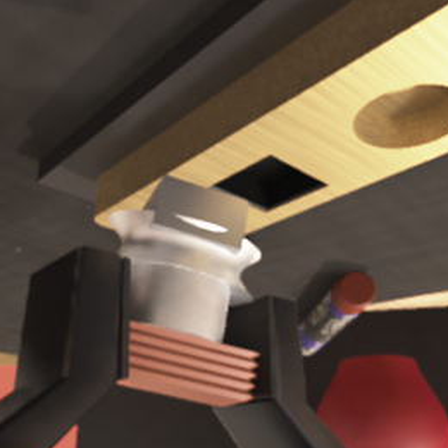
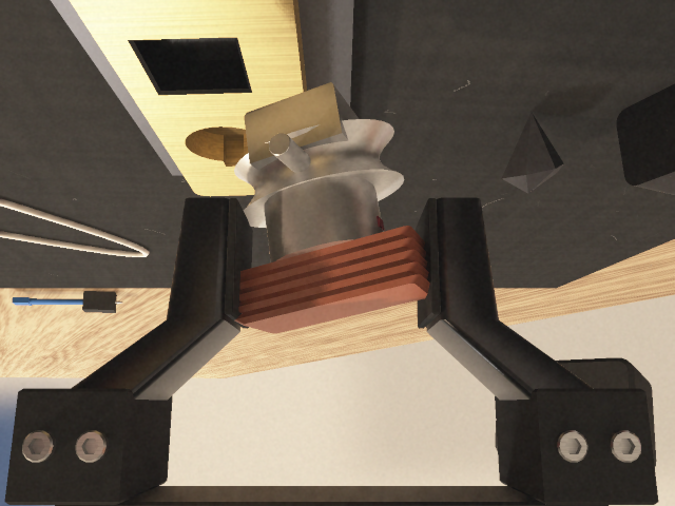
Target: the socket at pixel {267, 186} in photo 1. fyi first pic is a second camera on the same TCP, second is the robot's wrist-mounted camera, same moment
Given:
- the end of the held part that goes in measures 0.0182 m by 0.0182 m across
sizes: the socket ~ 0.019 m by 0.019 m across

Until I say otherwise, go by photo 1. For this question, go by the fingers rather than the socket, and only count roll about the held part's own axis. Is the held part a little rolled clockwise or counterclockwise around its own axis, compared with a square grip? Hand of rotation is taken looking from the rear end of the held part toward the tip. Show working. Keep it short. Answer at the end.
Across its tip, its midline runs from (153, 192) to (229, 217)
Square in the fingers, that would run from (160, 187) to (221, 221)
So it's rolled about 21° counterclockwise
Answer: Counterclockwise

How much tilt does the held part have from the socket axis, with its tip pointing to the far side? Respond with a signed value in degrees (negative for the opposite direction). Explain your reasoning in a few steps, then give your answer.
Tip at (192, 205)
30 mm back along its center line: (167, 342)
If it were straight, that would be at (187, 345)
The difference has a component of 1.4 px to the near side
At about 1.21 px/mm, that's 1.4 / 1.21 = 1.2 mm
Its rear end leans asin(1.2 / 30) = 2° that way, so its tip points to the far side
Answer: 2

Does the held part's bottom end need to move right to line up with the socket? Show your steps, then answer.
Tip at (192, 205), socket at (267, 186)
Gap along the axis ≈ 12.1 mm
Pushed straight in, it lands at (193, 153)
Its miss has a component of 74.4 px left
Scale that way ≈ 4.46 px/mm
Offset = 74.4 / 4.46 = 16.7 mm
Answer: Yes

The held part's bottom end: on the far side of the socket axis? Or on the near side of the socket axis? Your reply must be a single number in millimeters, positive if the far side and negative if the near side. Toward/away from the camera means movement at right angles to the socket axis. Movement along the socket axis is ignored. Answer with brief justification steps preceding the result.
Photo 1: tip at (192, 205), socket at (267, 186)
Photo 2: tip at (306, 118), socket at (194, 68)
Let g be the gap along the axis, d the offset away from photo 1's camera, and s the offset to the right in photo 1
s ≈ -16.7 mm
In photo 1 it looks 3.3 mm out along the axis: 0.89 g + 0.46 d + 0.03 s = 3.3
In photo 2 it looks 21.7 mm across the axis (right is positive): -0.84 d - 0.54 s = 21.7
Solving: g = 12.1 mm, d = -15.1 mm
Answer: -15.1

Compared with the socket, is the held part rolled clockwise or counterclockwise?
Counterclockwise

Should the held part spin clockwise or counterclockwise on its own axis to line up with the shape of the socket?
Clockwise

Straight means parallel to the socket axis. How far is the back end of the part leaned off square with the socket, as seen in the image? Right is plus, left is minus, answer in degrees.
-8°
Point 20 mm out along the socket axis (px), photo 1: (268, 266)
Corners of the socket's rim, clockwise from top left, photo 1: (211, 187), (270, 156), (326, 185), (266, 211)
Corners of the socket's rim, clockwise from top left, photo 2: (132, 42), (234, 39), (248, 91), (160, 93)
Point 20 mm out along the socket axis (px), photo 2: (191, 160)
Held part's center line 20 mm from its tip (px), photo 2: (321, 211)
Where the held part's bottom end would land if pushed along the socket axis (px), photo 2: (305, 63)

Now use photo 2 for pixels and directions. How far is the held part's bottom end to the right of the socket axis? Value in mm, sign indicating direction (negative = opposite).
22.1

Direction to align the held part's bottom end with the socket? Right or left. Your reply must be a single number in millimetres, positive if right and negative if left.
-22.1
